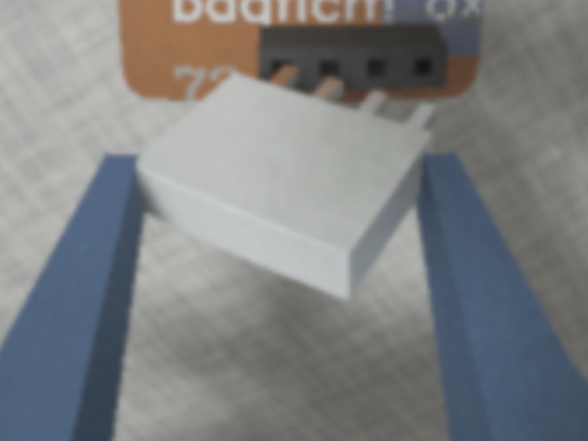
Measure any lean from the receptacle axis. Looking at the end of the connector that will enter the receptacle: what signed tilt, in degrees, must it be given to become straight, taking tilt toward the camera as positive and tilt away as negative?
-3°
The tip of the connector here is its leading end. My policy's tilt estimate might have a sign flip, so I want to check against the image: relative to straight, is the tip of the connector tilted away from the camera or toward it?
The tip is tilted toward the camera.
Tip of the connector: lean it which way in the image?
Left
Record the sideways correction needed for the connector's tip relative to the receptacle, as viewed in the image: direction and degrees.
Left, 33°
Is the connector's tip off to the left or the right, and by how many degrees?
The right, 33°
